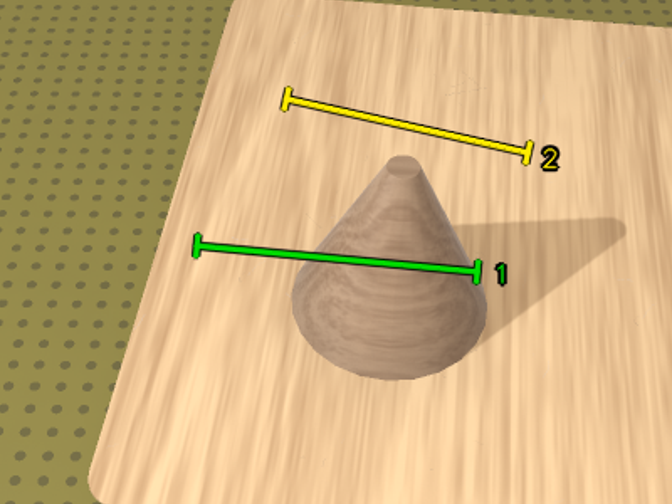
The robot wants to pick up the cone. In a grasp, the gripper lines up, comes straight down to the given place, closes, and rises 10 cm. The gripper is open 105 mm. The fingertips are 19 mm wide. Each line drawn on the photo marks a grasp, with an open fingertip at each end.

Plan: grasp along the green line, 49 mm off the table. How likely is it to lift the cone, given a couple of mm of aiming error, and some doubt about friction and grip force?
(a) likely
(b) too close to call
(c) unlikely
c
